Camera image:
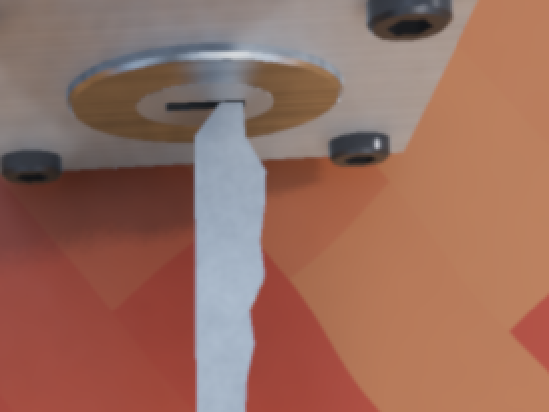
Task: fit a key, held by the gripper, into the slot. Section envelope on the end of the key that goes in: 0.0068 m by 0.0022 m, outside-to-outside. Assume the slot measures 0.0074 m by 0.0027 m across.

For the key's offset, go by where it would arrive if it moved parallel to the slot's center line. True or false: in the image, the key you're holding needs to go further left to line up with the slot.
True
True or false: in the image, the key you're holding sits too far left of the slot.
False
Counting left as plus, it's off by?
-2.5 mm
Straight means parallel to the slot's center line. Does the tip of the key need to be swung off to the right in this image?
No.
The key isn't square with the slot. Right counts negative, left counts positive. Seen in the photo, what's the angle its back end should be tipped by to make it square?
-2°
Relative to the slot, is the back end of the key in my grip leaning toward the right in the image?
No
